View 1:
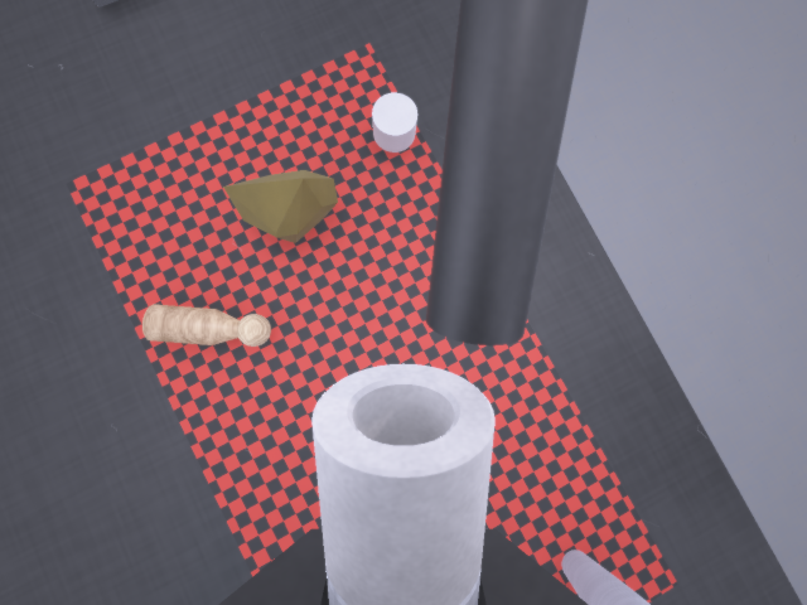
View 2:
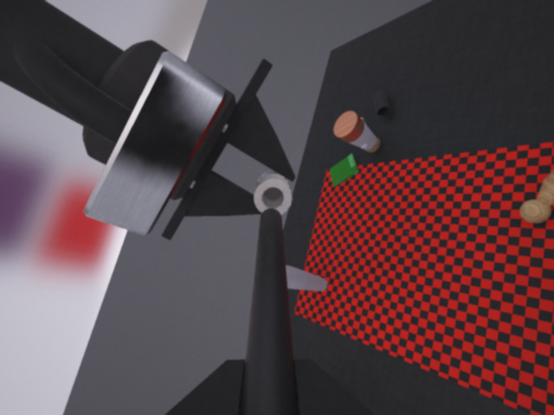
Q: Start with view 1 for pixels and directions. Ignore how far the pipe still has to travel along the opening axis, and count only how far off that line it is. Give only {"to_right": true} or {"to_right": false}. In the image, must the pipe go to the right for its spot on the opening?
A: {"to_right": false}

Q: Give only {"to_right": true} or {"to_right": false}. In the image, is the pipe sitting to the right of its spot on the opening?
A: {"to_right": true}

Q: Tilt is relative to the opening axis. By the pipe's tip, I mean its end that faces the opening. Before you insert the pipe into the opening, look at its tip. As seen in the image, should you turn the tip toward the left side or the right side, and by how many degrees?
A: The right side, 5 degrees

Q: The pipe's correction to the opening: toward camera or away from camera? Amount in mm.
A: Toward camera, 4.4 mm.

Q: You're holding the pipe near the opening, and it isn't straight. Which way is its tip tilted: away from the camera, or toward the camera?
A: toward
